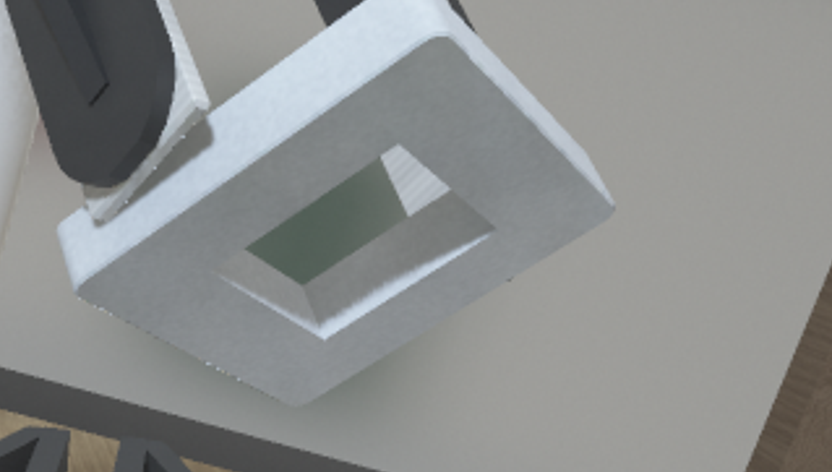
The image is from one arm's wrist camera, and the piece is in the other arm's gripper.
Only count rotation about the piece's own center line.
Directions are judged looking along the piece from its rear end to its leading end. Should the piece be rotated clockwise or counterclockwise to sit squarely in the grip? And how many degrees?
clockwise, 16.5 degrees

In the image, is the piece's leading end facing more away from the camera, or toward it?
toward

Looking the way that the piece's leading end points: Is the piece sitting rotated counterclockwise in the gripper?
yes

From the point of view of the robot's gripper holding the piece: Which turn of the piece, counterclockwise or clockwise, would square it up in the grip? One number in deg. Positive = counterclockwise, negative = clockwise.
-16.5
